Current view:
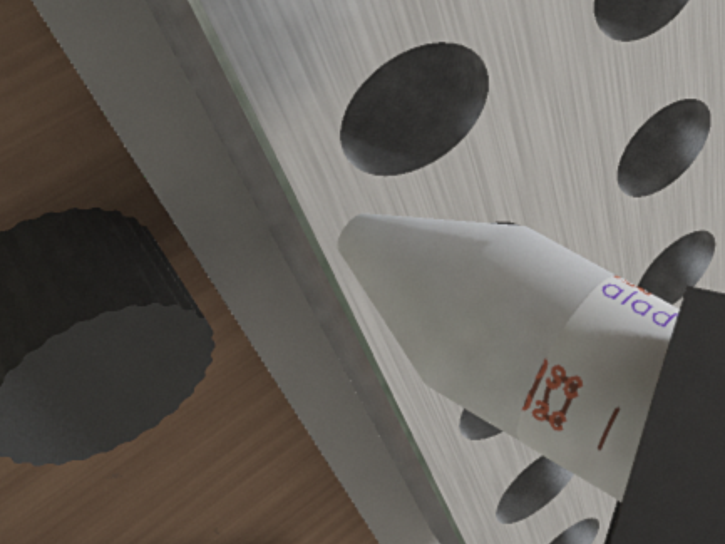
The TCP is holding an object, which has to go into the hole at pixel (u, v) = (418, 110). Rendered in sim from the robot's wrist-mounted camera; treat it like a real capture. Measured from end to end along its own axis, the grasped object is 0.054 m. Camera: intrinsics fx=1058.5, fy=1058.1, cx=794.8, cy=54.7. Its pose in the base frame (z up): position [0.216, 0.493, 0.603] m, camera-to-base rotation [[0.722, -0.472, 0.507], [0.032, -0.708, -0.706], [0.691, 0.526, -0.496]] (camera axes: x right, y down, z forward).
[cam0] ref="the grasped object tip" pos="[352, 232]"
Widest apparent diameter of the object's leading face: 46 px
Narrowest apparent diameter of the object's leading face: 19 px
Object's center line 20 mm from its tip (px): [515, 325]
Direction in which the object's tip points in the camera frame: [-0.88, -0.43, 0.19]
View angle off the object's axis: 63.7 degrees
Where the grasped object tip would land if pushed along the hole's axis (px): [301, 167]
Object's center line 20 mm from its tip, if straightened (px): [456, 362]
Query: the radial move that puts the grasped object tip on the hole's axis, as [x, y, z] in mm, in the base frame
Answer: [13.8, -1.0, 0.0]
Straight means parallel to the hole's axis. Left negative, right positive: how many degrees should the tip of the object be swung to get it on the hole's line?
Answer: 17.6°
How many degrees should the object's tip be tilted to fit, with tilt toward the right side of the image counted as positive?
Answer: 17.6°
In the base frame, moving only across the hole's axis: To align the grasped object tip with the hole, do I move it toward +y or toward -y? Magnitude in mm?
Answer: 1 mm -y
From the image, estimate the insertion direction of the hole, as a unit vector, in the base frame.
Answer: [0.00, 0.00, -1.00]
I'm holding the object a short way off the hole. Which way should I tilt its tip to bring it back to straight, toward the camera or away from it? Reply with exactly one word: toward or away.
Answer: away
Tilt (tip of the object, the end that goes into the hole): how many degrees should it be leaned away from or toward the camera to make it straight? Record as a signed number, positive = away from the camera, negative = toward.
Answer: 12.9°
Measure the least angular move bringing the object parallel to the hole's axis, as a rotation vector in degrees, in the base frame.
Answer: [-8, -20, 0]
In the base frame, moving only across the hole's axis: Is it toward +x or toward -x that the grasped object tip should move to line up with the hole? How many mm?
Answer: 14 mm +x
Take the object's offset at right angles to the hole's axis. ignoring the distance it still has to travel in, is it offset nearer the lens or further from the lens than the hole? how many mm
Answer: nearer the lens, 4 mm
